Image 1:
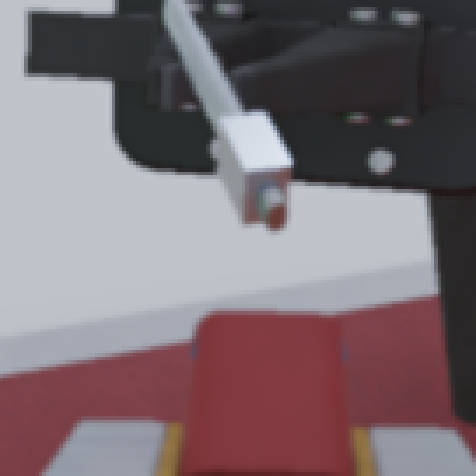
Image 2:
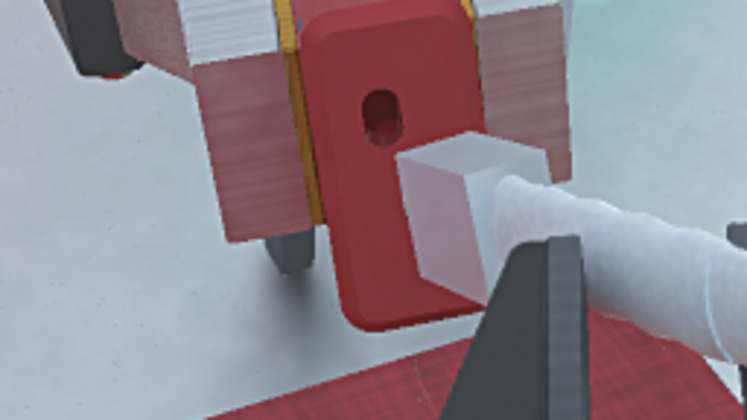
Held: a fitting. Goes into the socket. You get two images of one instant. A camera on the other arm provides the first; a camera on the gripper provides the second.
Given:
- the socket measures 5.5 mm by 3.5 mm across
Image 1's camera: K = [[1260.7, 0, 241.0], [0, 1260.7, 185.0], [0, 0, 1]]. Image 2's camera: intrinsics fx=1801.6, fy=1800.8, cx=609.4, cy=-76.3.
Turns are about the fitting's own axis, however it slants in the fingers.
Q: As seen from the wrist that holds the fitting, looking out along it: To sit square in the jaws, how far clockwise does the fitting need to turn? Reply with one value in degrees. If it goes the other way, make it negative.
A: 7.7
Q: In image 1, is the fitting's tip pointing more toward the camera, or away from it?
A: Toward
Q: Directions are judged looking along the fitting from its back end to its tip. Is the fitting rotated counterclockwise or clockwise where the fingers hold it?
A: Counterclockwise
